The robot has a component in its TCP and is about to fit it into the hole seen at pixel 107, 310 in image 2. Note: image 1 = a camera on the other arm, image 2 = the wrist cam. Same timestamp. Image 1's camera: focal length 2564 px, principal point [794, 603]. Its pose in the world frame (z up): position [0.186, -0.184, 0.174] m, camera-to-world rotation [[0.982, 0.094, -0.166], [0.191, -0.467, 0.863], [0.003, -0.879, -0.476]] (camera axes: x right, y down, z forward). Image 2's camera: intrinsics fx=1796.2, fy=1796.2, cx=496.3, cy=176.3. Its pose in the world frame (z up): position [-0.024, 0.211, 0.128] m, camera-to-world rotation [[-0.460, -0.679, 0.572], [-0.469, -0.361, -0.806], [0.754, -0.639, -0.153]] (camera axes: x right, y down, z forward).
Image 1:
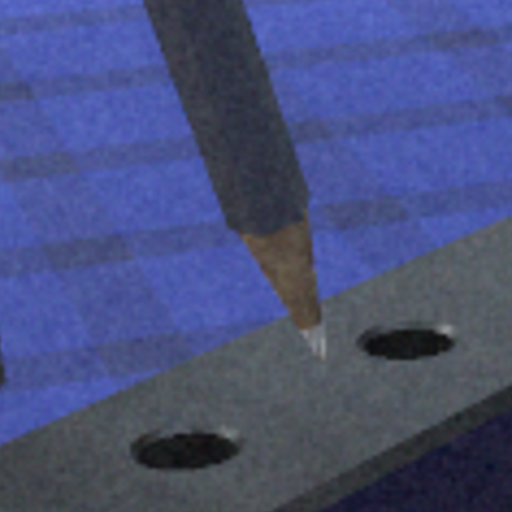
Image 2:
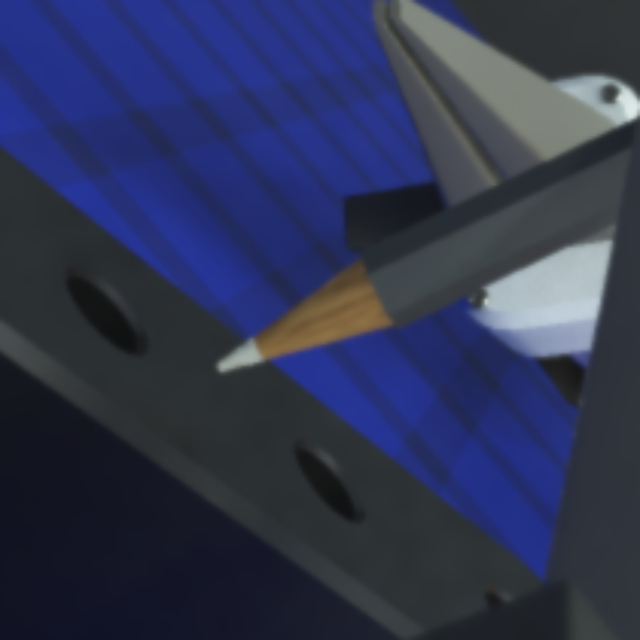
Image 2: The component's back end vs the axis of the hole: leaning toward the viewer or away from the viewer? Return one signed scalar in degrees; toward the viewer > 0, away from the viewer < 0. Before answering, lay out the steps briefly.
If it were straight, the component would be seen about 71° from end-on
It's seen about 79° from end-on
Its back end leans 79 - 71 = 8° away from the viewer, so its leading end points toward the viewer
=> -8
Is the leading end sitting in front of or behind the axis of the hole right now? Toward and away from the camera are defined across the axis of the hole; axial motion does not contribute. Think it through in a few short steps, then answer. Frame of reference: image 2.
Image 2: leading end at [219, 367], hole at [107, 310]
Image 1: leading end at [321, 356], hole at [408, 339]
Let g be the gap along the axis, d the offset away from image 2's camera, and s the offset downward in image 2
s ≈ 12.2 mm
In image 2 it looks 4.7 mm out along the axis: 0.93 g + 0.35 d - 0.01 s = 4.7
In image 1 it looks -1.3 mm out along the axis: 0.92 g - 0.36 d - 0.12 s = -1.3
Solving: g = 2.7 mm, d = 6.5 mm
=> Behind
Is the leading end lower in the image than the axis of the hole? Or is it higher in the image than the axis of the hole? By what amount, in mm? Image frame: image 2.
Lower, 12.2 mm
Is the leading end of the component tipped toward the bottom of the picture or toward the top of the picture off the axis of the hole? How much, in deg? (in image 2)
Up, 15°
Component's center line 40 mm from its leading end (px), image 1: [206, 37]
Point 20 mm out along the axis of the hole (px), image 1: [396, 172]
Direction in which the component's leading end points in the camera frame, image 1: [0.17, 0.73, 0.66]
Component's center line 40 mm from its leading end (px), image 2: [556, 204]
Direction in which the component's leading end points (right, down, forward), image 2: [-0.90, 0.44, 0.01]
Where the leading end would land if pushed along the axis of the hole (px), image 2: [200, 383]
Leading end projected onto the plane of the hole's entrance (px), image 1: [323, 379]
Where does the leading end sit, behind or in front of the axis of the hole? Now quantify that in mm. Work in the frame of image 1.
In front, 9.9 mm
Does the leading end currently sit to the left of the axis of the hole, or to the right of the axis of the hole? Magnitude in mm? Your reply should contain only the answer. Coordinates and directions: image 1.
Left, 9.7 mm
